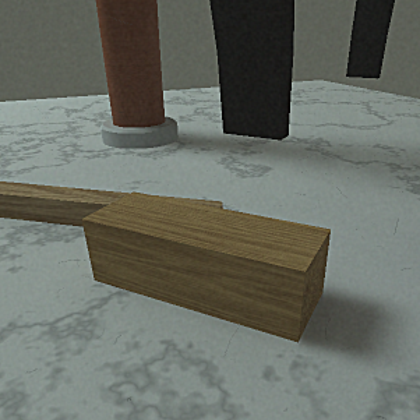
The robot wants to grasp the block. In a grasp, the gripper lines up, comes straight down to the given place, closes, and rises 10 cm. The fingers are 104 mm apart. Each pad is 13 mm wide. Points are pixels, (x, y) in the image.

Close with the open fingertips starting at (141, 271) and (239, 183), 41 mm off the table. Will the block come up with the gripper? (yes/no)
no
